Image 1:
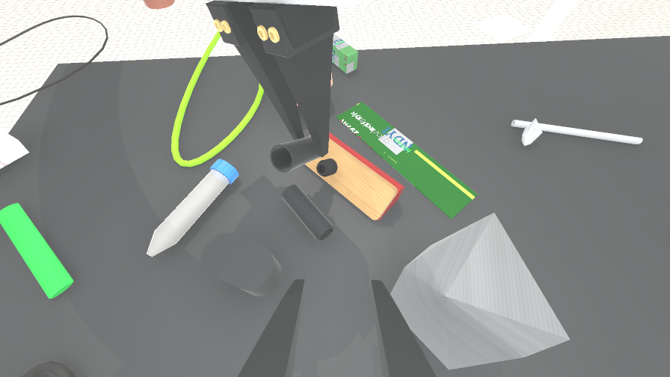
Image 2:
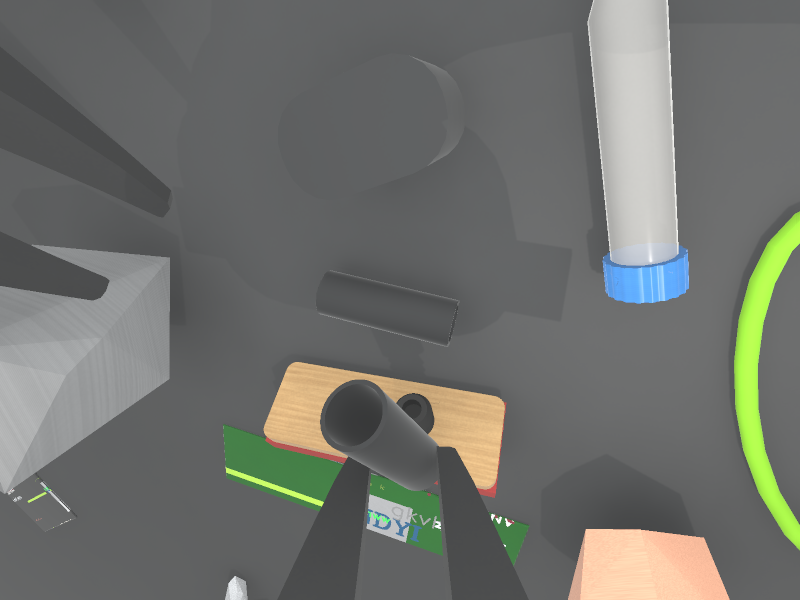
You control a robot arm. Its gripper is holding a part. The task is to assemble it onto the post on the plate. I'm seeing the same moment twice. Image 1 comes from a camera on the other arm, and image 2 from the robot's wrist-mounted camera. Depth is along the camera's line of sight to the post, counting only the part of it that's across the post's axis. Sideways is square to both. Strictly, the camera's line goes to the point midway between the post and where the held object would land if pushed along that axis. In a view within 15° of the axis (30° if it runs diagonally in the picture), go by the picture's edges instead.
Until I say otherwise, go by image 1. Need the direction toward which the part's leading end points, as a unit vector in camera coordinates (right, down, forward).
[0.40, -0.34, 0.85]

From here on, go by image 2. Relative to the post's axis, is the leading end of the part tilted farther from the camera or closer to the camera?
closer

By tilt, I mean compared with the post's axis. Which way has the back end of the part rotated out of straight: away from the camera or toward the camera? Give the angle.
Away from the camera, 5°

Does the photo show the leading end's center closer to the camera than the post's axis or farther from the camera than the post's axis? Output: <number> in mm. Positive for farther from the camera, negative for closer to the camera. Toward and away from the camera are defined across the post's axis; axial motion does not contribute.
-19.1

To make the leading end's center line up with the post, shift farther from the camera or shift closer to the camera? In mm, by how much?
19.1 mm farther

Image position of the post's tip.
[411, 409]

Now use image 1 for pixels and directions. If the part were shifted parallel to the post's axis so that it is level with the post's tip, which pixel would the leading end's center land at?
[323, 144]

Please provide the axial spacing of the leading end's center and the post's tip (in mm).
6.4

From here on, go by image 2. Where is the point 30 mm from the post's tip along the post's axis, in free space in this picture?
[399, 375]

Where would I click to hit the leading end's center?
[417, 462]

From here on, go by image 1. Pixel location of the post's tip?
[321, 169]

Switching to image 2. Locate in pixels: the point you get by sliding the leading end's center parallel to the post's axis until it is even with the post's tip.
[420, 466]

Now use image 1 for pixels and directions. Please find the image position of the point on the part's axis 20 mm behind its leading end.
[305, 150]

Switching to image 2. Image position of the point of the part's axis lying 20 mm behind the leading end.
[396, 446]

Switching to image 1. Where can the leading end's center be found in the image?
[318, 145]

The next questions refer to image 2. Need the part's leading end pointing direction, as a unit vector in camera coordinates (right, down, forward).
[0.33, 0.52, 0.79]

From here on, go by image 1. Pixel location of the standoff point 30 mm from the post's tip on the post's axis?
[296, 176]

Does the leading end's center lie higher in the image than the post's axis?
yes

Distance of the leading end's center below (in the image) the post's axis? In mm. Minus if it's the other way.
-18.3
